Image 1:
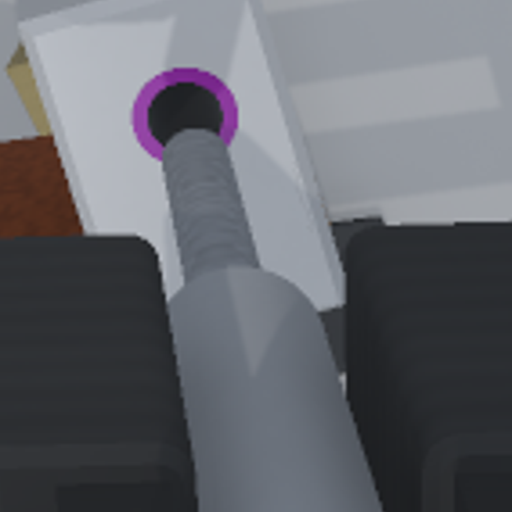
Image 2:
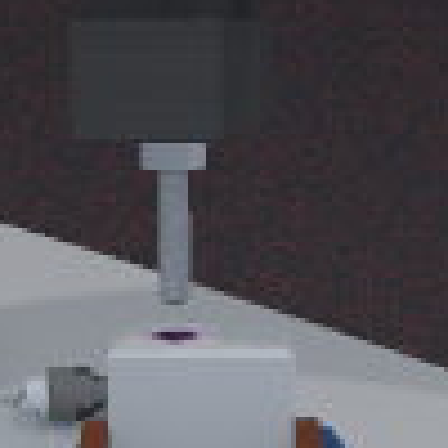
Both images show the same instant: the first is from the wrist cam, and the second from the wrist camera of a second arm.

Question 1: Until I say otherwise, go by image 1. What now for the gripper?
It's lined up and straight, so guide it straight in.
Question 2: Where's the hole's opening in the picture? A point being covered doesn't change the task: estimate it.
[185, 117]
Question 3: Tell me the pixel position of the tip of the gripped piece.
[194, 155]
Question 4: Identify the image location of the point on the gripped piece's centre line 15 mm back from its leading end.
[230, 307]
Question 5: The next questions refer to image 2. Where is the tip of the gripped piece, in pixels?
[175, 302]
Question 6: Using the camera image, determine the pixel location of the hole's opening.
[175, 335]
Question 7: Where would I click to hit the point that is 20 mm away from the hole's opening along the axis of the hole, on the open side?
[173, 187]
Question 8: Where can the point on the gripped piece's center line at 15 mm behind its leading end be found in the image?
[173, 189]
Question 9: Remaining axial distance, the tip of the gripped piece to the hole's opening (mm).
4.6 mm
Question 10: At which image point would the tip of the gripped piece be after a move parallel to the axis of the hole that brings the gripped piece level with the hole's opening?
[175, 335]
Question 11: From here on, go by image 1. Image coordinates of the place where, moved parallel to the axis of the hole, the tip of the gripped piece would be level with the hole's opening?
[185, 117]
